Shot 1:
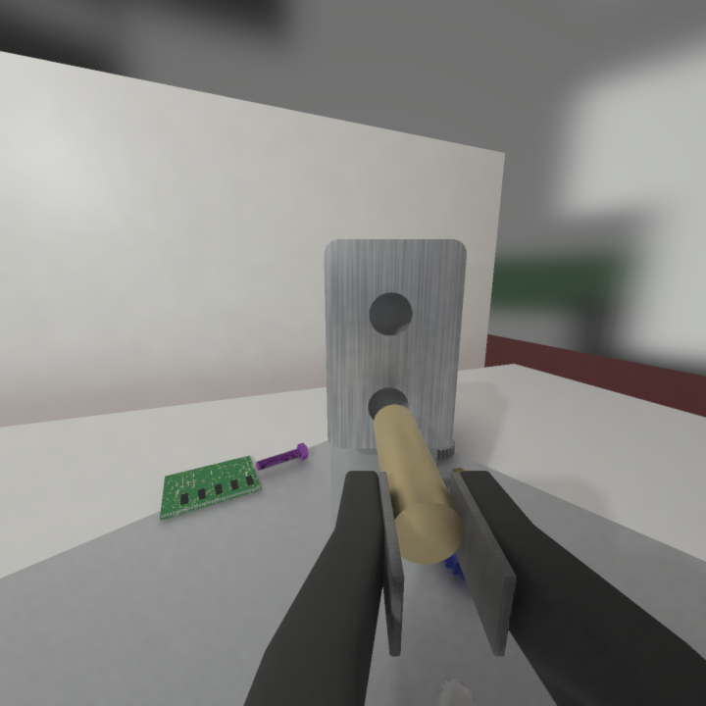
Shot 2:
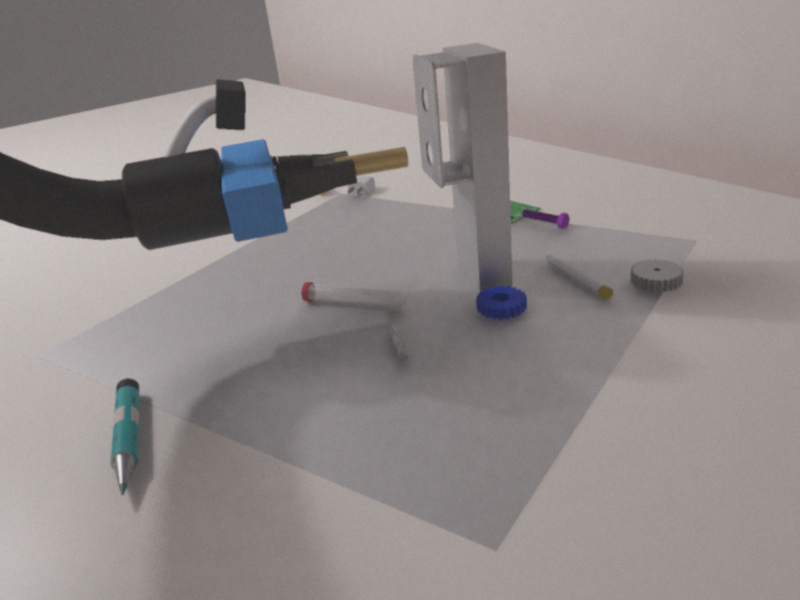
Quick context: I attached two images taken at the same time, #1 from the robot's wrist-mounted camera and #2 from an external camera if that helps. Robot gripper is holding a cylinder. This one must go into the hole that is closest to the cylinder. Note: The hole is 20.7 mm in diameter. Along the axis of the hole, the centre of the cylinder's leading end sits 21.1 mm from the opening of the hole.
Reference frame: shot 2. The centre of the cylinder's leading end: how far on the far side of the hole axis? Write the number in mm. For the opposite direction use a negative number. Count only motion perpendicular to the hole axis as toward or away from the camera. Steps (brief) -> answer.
Shot 2: leading end at (405,156), hole at (429,154)
Shot 1: leading end at (394,423), hole at (388,407)
Let g be the gap along the axis, d the offset away from shot 2's camera, and s the offset downward in shot 2
s ≈ -0.9 mm
In shot 2 it looks 20.4 mm out along the axis: 0.97 g + 0.24 d = 20.4
In shot 1 it looks 0.3 mm across the axis (right is positive): -1.0 d = 0.3
Solving: g = 21.1 mm, d = -0.3 mm
=> -0.3

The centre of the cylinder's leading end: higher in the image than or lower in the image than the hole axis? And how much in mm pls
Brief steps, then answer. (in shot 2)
Leading end at (405,156), hole at (429,154)
Gap along the axis ≈ 21.1 mm
Pushed straight in, it lands at (429,152)
Its miss has a component of 1.1 px up in the image
Scale that way ≈ 1.17 px/mm
Offset = 1.1 / 1.17 = 0.9 mm
=> Higher, 0.9 mm
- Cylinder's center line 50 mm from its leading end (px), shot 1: (418,503)
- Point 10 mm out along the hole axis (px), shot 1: (390,415)
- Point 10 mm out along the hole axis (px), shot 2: (418,155)
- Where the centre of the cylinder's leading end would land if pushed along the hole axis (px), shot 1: (388,405)
